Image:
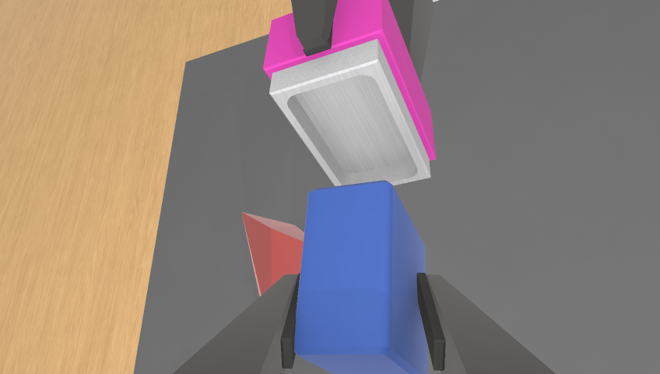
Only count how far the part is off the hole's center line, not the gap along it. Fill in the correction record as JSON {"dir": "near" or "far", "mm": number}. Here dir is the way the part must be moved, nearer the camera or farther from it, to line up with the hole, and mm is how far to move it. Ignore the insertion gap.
{"dir": "near", "mm": 7}

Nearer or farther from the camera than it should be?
farther

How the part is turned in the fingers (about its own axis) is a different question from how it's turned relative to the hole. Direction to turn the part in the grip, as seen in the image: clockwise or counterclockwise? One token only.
clockwise

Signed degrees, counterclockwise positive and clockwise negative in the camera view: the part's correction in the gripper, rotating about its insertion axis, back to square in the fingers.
-18°

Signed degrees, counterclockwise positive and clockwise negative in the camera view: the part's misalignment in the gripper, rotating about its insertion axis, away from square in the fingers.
18°

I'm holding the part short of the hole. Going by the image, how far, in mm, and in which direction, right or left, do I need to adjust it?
3 mm, left

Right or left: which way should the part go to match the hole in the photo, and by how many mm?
Left, 3 mm

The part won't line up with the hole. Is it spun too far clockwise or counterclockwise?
It's spun 3° too far clockwise.

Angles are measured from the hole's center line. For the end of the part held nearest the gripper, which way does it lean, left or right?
left

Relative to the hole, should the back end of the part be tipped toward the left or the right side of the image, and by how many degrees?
Toward the right side, 2 degrees

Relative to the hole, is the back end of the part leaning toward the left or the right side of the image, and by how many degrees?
Toward the left side, 2 degrees

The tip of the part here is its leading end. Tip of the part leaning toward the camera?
Yes

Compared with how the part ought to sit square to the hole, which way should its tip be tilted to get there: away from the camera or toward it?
Away from the camera
